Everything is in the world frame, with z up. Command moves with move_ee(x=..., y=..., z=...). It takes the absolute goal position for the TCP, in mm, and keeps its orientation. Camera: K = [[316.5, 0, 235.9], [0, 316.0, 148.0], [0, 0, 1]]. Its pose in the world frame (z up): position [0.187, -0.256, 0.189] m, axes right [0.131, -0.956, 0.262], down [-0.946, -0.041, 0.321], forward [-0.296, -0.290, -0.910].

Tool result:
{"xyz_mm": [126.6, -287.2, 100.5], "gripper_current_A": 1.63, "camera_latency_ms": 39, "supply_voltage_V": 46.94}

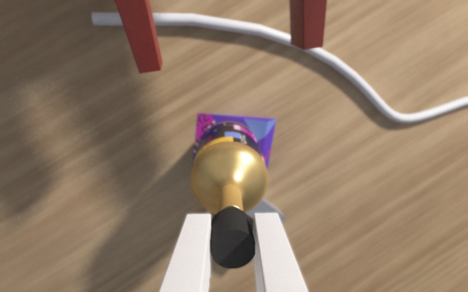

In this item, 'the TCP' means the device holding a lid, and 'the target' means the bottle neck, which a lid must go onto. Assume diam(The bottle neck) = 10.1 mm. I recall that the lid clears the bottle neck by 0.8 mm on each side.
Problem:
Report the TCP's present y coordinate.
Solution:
-287.2
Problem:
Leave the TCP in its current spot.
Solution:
move_ee(x=126.6, y=-287.2, z=100.5)
